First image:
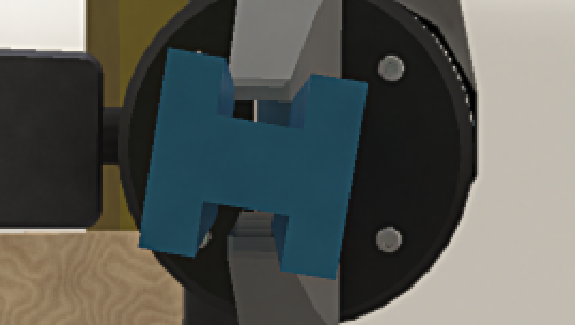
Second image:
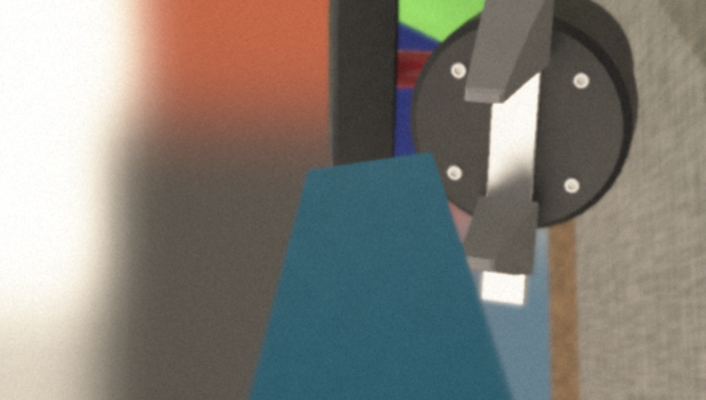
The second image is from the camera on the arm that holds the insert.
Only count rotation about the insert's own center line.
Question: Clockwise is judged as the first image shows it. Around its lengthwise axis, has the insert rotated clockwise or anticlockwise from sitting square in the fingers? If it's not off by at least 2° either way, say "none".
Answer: Clockwise
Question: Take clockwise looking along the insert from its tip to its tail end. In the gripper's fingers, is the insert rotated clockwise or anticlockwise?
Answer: Clockwise
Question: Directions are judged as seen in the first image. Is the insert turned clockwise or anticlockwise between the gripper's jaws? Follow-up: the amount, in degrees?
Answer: 9° clockwise
